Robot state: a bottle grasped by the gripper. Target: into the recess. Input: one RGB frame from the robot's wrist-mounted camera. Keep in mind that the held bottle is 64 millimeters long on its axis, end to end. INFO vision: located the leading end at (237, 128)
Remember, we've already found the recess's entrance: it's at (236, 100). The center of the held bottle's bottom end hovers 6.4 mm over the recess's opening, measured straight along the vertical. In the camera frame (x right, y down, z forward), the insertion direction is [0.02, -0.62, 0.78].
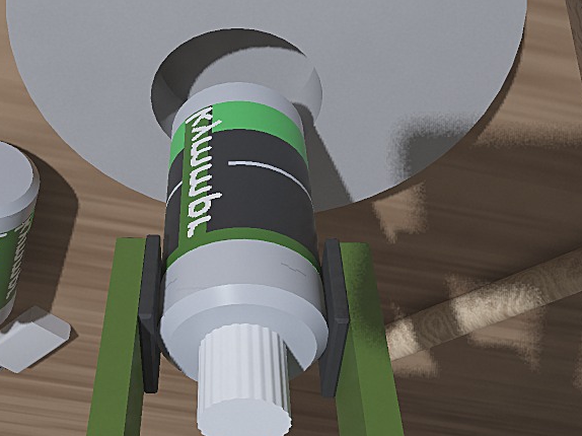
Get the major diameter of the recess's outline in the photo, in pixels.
171 px
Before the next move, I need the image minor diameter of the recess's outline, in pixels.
134 px
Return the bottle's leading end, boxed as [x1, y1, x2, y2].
[182, 84, 292, 168]
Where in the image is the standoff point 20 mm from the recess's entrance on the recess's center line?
(236, 165)
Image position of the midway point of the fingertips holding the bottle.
(240, 276)
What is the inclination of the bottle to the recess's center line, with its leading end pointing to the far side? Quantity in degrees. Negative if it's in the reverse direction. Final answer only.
0
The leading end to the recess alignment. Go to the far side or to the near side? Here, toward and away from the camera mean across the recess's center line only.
near side
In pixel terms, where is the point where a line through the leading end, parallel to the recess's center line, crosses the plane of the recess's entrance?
(237, 108)
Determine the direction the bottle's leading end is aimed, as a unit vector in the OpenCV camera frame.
[0.01, -0.62, 0.78]
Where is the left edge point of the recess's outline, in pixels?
(151, 100)
